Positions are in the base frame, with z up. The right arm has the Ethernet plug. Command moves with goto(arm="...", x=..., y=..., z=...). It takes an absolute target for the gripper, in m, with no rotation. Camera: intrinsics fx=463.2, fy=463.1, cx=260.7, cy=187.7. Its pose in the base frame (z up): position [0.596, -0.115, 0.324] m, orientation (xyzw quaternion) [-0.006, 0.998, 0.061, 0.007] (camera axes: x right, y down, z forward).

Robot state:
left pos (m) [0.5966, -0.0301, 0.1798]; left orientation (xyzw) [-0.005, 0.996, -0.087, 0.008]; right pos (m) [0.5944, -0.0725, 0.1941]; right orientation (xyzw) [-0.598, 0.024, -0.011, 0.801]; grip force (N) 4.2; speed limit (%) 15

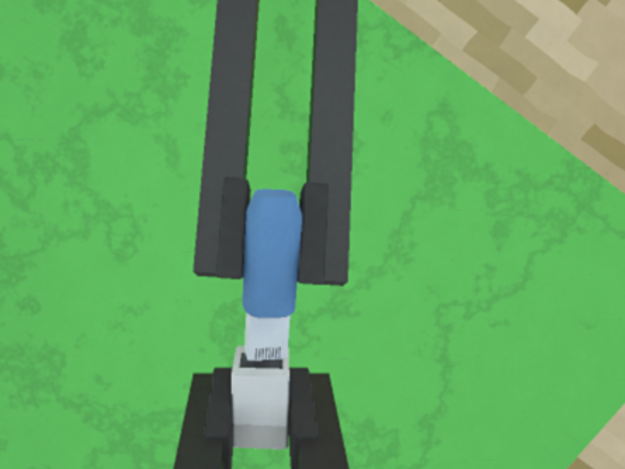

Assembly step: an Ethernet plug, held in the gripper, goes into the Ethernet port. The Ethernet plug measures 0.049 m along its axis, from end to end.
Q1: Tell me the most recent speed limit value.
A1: 15%
